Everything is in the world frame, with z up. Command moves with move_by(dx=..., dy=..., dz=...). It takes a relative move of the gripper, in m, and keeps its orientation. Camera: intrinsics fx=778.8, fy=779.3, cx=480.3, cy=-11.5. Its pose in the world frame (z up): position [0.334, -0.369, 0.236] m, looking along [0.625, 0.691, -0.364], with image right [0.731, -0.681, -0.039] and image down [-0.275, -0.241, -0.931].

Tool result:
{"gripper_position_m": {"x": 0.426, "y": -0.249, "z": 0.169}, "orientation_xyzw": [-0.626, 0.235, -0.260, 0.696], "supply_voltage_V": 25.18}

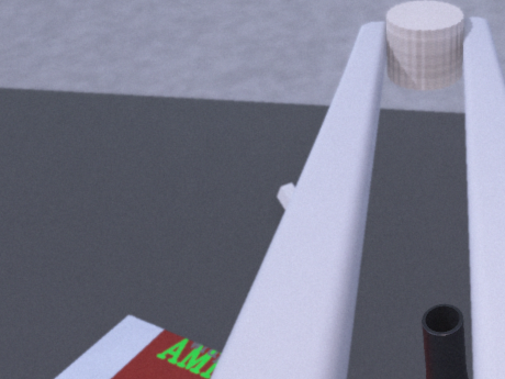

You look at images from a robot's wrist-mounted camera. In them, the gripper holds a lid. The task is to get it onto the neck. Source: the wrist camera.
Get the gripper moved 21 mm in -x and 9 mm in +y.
move_by(dx=-0.021, dy=0.009, dz=0.000)
